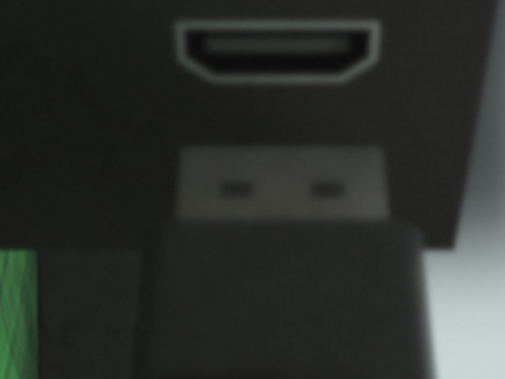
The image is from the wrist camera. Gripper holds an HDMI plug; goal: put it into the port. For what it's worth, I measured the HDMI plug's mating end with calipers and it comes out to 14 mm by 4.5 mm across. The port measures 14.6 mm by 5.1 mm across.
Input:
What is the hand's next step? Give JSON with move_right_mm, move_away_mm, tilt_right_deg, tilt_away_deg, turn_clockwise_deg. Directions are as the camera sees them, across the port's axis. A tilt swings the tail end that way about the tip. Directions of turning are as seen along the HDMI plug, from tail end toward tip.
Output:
{"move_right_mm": -0.3, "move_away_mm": 0.0, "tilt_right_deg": 0, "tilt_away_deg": 0, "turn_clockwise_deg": 0}

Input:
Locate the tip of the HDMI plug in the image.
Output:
(281, 167)

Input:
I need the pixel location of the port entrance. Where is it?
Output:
(277, 52)

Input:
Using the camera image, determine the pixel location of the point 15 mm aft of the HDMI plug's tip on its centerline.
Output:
(282, 339)

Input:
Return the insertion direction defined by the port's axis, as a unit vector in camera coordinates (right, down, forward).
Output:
[0.00, -0.75, 0.66]

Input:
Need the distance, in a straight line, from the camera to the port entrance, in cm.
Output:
9.5 cm

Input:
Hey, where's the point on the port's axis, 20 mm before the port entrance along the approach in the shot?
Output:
(278, 249)

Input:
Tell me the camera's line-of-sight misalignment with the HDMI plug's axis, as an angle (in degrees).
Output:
46°

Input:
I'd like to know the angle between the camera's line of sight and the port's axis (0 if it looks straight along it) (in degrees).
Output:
41°

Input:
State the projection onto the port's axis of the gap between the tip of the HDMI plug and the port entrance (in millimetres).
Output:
12 mm

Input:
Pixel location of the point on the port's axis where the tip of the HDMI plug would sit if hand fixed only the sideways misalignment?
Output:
(278, 166)

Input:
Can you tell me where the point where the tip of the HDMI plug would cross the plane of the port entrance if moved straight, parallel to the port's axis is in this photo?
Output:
(280, 52)
